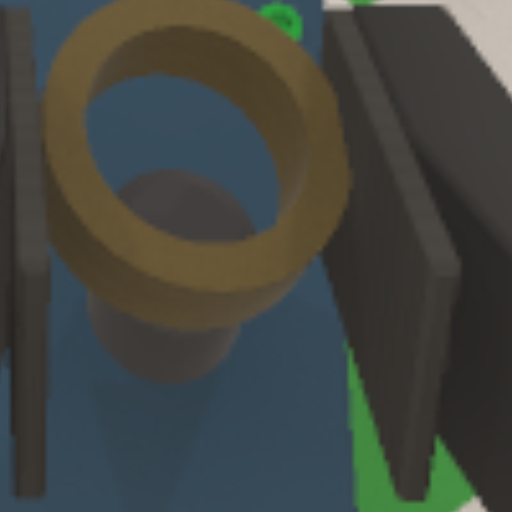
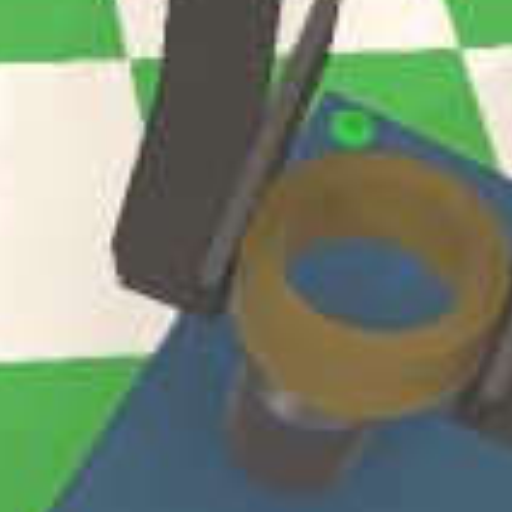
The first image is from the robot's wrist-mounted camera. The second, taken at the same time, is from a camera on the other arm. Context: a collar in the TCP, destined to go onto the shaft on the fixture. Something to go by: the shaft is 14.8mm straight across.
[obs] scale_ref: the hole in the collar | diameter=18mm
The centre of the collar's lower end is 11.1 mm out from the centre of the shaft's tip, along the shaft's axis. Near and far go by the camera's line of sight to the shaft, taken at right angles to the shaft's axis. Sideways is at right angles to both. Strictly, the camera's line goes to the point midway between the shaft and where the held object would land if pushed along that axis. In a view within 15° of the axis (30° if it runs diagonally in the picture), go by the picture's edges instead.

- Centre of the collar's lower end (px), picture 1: [173, 175]
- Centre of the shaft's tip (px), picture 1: [180, 240]
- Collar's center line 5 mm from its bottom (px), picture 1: [186, 150]
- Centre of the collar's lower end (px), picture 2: [362, 311]
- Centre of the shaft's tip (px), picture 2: [322, 358]
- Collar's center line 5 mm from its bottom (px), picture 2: [370, 279]
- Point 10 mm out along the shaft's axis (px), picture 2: [346, 301]
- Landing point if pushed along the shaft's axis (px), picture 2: [335, 374]
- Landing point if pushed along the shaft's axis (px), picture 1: [159, 226]

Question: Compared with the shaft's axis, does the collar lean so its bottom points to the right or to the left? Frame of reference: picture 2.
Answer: Right

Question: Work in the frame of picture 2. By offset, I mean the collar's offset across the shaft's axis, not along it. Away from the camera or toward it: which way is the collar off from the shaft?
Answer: toward

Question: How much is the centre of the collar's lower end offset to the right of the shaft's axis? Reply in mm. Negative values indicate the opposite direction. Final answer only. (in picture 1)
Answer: -2.1
